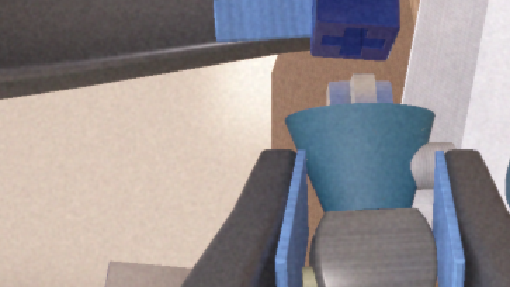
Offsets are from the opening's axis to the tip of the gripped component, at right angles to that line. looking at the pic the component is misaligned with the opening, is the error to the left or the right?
to the right

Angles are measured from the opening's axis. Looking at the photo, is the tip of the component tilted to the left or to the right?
To the left.

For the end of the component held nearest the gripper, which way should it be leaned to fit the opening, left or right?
left

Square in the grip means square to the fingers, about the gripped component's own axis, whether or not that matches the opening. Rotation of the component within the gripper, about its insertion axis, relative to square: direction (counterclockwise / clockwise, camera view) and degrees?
clockwise, 10°

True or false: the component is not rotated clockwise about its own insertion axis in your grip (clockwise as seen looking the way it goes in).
False

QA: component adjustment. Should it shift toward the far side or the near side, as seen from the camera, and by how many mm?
Far side, 1.7 mm

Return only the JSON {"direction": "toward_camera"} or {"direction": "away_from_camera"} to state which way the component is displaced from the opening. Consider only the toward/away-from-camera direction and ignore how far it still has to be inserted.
{"direction": "toward_camera"}

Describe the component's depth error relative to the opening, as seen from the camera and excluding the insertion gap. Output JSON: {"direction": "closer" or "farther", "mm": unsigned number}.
{"direction": "closer", "mm": 1.7}
